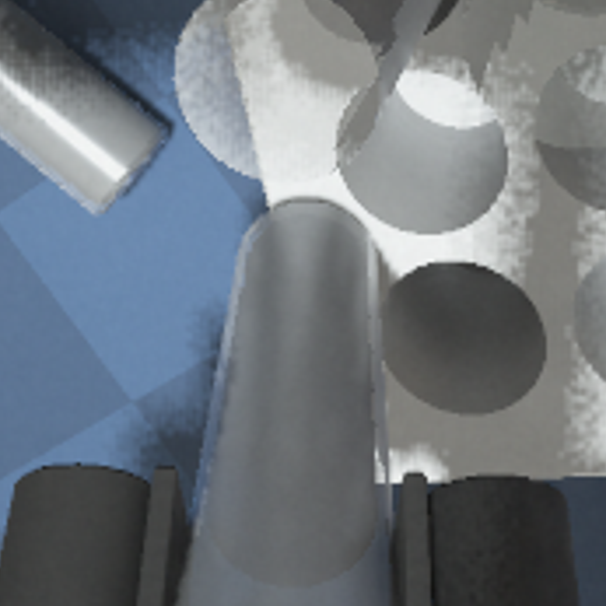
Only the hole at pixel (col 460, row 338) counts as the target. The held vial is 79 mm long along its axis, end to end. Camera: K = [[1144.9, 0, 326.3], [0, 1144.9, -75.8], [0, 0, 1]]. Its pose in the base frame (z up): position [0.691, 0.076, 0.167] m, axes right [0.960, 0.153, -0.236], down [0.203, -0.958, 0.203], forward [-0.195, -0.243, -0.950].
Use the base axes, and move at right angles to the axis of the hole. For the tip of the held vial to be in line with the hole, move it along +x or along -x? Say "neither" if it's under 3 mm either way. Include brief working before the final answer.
Move right ≈ 20.8 mm, along [0.99, -0.15, 0.00]
Move to the far side ≈ 2.8 mm, along [-0.15, -0.99, 0.00]
x: 20.8 × 0.99 + 2.8 × -0.15 = 20.2 mm
So: +x
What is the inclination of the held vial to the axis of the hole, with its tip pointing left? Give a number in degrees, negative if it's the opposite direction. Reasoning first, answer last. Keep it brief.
Tip at (307, 262)
50 mm back along its center line: (289, 564)
If it were straight, that would be at (154, 554)
The difference has a component of 130.5 px right
At about 12.25 px/mm, that's 130.5 / 12.25 = 10.7 mm
Its back end leans asin(10.7 / 50) = 12° that way, so its tip points left
So: 12
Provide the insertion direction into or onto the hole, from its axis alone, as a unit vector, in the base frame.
[0.00, 0.00, -1.00]
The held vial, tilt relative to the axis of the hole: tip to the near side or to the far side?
far side
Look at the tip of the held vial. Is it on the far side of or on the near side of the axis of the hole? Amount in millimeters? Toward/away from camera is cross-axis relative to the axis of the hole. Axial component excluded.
2.8 mm to the near side
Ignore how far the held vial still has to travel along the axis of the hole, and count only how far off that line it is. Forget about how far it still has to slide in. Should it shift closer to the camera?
No
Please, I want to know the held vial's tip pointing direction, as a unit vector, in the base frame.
[-0.22, -0.04, -0.97]
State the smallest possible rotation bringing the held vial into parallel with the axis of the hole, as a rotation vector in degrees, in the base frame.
[2, -13, 0]
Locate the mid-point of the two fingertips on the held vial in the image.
(291, 512)
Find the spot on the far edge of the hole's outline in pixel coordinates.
(433, 407)
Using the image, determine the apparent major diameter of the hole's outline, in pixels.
174
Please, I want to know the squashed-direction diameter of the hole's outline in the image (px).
149
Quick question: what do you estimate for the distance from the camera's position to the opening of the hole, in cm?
15.2 cm
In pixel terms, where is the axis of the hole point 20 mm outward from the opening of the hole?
(436, 440)
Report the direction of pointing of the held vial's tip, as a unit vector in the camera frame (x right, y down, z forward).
[0.01, -0.21, 0.98]
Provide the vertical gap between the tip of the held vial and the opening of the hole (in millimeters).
1.9
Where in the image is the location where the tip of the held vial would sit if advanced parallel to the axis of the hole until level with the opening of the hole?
(311, 255)
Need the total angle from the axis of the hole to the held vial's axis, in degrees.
13
